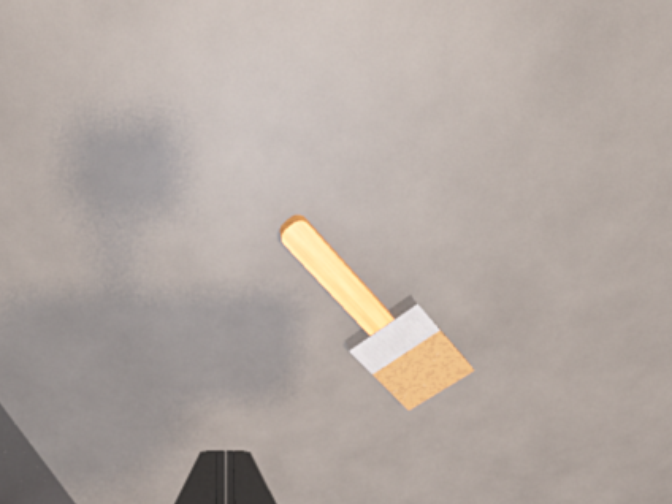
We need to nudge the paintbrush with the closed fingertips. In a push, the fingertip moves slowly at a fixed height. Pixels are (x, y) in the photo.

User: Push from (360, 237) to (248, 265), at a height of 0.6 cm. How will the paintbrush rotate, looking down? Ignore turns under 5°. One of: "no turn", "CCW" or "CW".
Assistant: CCW
